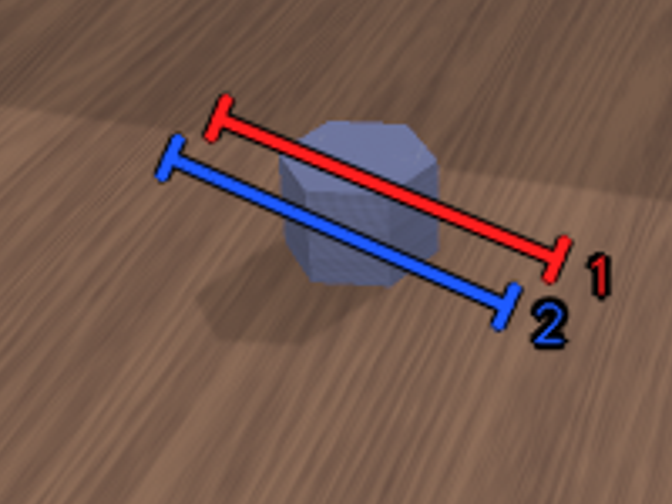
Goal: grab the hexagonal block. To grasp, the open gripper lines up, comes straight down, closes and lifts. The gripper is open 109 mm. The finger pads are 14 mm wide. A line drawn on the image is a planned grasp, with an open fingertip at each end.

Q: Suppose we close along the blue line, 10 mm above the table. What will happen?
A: It's held firmly, and lifts cleanly.
